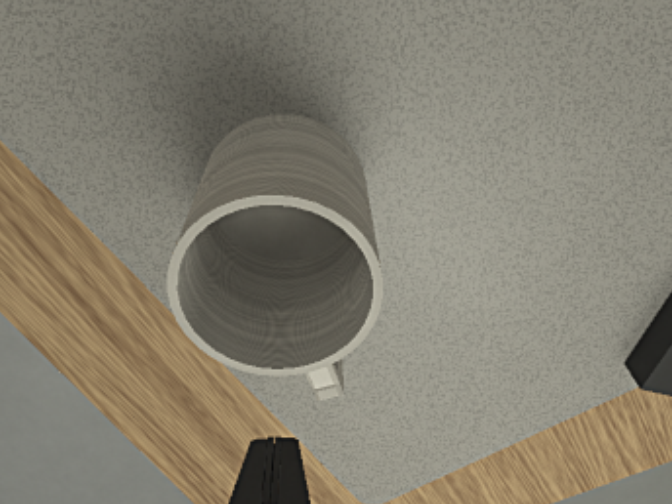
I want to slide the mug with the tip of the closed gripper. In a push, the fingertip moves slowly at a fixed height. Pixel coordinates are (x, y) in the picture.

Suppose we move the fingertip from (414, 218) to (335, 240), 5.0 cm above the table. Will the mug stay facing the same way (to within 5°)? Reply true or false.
true
